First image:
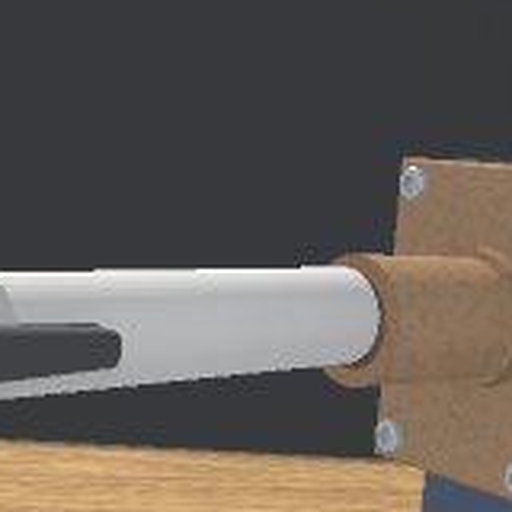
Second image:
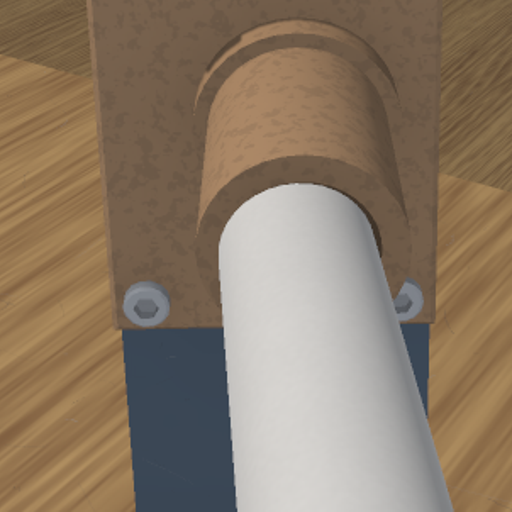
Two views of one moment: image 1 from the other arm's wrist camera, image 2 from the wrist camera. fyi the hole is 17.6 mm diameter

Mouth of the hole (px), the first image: [352, 320]
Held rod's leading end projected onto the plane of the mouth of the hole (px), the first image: [349, 315]
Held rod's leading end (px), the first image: [342, 315]
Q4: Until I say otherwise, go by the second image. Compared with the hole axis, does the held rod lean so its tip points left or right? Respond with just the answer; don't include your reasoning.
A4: Left
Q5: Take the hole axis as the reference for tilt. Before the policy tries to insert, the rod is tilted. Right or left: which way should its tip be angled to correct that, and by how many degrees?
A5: Right, 4.3 degrees
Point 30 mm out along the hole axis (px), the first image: [218, 324]
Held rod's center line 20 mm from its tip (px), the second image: [317, 364]
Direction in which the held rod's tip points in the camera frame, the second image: [-0.07, -0.37, 0.93]
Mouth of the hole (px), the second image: [303, 251]
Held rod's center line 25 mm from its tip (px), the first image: [239, 321]
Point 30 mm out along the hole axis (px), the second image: [311, 427]
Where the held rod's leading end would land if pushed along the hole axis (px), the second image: [296, 244]
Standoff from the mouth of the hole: 1.7 mm
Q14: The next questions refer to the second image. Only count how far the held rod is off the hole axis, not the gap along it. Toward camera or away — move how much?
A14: 0.9 mm away from the camera.
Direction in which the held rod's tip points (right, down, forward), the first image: [0.70, -0.04, 0.71]
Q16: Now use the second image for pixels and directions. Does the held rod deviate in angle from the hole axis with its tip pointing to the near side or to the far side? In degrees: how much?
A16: Near side, 0.9°
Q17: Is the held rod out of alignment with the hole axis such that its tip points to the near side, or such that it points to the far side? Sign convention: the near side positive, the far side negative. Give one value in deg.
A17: 0.9
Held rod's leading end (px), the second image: [296, 252]
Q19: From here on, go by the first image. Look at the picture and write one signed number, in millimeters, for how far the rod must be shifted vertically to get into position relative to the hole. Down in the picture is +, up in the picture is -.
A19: +1.0 mm
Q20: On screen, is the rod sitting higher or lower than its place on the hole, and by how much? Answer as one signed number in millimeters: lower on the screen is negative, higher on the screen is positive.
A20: +1.0 mm
